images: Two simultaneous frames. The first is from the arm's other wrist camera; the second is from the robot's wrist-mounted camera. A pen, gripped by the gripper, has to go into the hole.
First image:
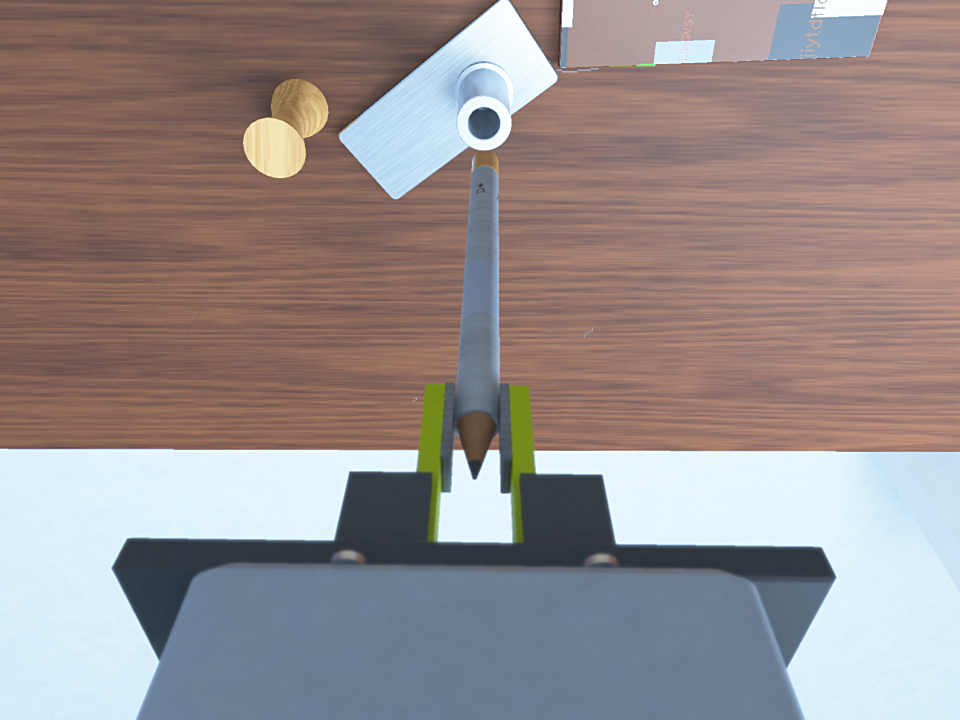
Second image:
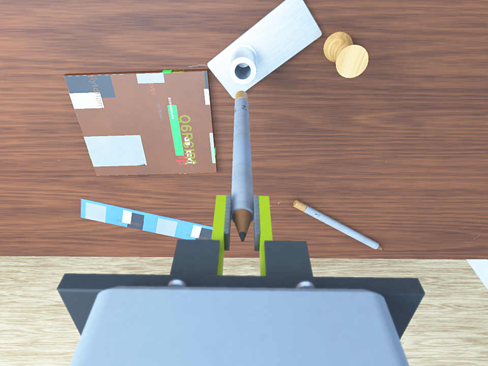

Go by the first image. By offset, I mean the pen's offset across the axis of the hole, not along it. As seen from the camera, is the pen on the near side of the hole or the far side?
near
